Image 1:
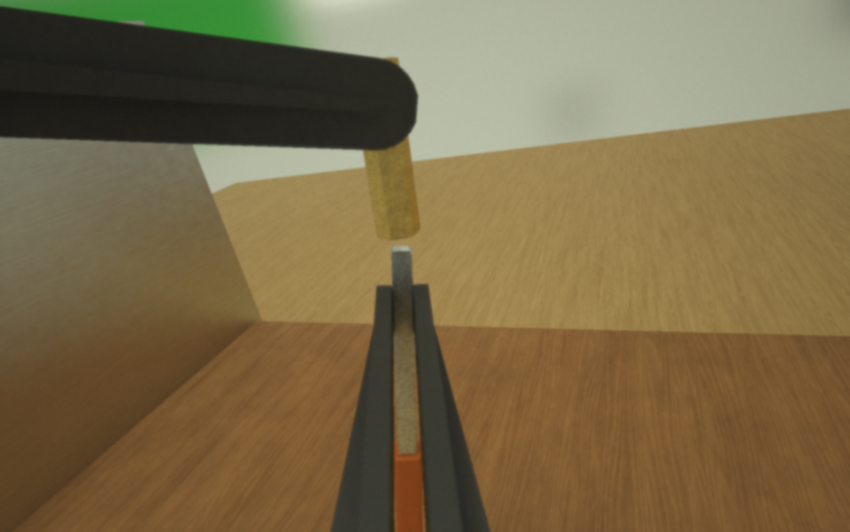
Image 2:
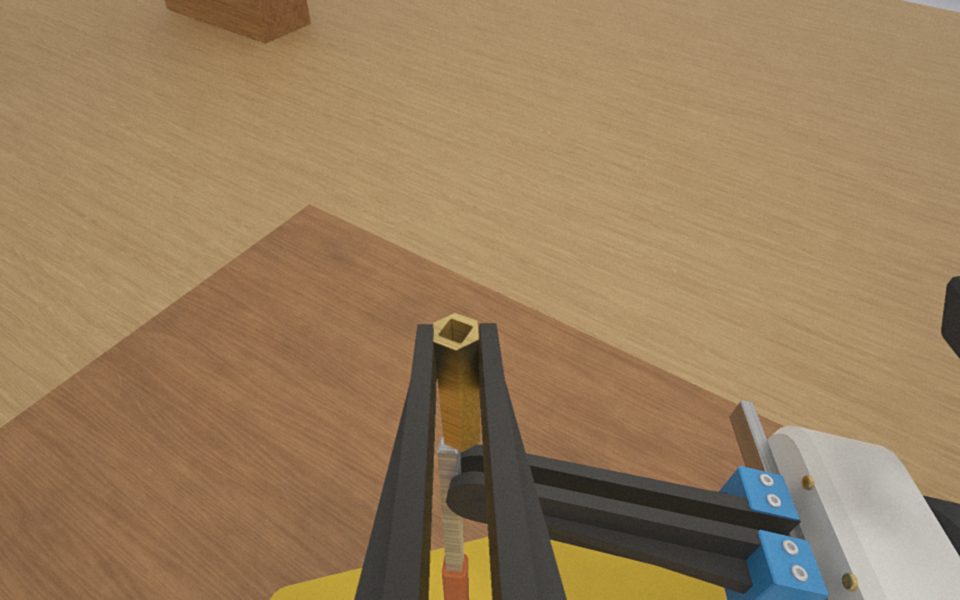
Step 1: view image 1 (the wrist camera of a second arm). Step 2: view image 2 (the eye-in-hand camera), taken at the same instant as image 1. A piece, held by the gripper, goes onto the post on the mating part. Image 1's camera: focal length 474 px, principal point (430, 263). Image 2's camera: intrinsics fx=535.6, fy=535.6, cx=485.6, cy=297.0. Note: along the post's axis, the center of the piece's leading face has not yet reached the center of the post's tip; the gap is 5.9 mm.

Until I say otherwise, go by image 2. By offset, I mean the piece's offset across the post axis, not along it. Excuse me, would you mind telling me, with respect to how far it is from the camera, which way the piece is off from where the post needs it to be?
Too near the camera

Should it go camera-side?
No.

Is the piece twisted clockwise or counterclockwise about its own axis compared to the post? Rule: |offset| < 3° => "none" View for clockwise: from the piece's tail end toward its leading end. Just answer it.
Clockwise

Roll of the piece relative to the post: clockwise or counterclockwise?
Clockwise

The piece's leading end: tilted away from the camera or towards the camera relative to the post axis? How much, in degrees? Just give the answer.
Away, 6°

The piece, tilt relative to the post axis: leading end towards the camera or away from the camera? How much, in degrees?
Away, 6°
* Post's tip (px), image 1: (401, 248)
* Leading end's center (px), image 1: (399, 233)
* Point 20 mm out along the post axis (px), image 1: (399, 181)
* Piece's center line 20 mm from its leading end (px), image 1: (388, 163)
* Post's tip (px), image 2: (448, 443)
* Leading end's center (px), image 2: (462, 434)
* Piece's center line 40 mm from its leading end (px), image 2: (456, 346)
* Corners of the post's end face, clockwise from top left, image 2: (441, 436), (458, 438), (455, 451), (438, 449)
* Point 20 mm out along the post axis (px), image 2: (446, 400)
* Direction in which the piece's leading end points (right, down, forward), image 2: [0.00, 0.74, 0.68]
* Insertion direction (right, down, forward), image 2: [-0.01, 0.81, 0.59]
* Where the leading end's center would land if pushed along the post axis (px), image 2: (462, 446)
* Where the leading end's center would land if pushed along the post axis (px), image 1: (399, 253)
